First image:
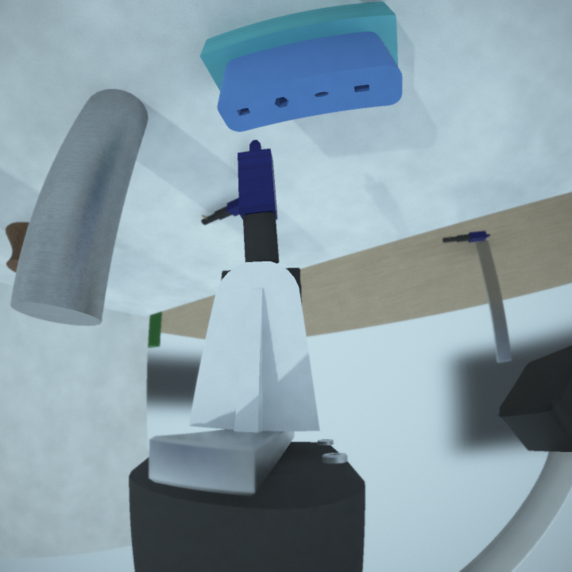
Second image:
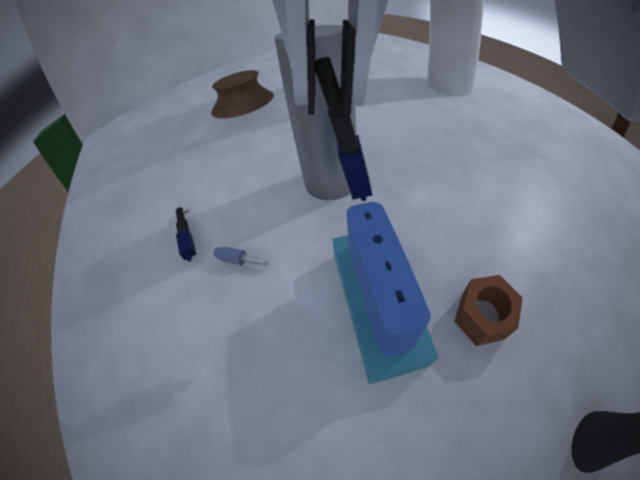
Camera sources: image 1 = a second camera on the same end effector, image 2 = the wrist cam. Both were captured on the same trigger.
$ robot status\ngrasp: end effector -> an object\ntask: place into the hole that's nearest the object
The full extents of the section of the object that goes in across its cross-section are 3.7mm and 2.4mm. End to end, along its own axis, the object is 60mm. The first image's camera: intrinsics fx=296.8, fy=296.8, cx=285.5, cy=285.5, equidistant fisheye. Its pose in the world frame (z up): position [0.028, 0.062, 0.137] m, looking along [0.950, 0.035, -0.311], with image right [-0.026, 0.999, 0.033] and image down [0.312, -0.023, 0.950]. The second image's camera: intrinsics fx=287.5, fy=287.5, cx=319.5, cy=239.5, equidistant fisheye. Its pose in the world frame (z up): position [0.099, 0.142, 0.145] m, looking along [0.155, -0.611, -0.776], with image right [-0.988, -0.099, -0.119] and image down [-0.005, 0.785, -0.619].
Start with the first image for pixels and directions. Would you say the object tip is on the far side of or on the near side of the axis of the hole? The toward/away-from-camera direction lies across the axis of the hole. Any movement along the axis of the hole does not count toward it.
Far side
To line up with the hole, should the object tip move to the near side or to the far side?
Near side
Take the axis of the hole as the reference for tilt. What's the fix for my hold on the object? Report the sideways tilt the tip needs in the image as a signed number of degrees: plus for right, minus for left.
4°
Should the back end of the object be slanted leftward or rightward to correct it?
It should be slanted leftward.
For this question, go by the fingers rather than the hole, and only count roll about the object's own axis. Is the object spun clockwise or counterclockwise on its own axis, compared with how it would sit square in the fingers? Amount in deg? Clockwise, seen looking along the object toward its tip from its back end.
Can't tell exactly from this view: probably between 14 degrees clockwise and 16 degrees counterclockwise. A closer look or another angle would help.
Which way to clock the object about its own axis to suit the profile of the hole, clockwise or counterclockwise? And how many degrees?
Hard to tell from this view: somewhere between 1 degree clockwise and 28 degrees counterclockwise. A closer look or another angle would help.
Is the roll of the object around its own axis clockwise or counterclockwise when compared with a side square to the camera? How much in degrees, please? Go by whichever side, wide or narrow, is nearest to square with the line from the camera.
Hard to tell from this view: probably between 4 degrees clockwise and 28 degrees counterclockwise. I'd look again from closer, or from another side.
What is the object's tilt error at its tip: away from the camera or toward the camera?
The tip is off by 10° toward the camera.
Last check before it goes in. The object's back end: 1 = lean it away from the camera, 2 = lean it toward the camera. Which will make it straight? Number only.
2
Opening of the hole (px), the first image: (243, 112)
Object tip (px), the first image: (255, 140)
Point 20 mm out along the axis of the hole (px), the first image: (240, 149)
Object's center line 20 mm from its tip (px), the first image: (257, 192)
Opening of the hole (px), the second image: (368, 215)
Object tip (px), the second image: (364, 199)
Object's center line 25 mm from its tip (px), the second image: (350, 152)
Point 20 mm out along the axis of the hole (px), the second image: (368, 182)
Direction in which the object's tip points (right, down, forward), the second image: [0.30, 0.57, 0.77]
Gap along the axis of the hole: 14.4 mm
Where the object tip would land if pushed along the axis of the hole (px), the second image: (364, 223)
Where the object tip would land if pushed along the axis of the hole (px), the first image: (256, 114)
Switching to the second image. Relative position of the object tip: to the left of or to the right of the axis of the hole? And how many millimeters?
Left, 1.5 mm
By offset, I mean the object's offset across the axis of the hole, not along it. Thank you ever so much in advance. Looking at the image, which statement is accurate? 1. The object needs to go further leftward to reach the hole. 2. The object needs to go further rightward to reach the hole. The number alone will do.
2
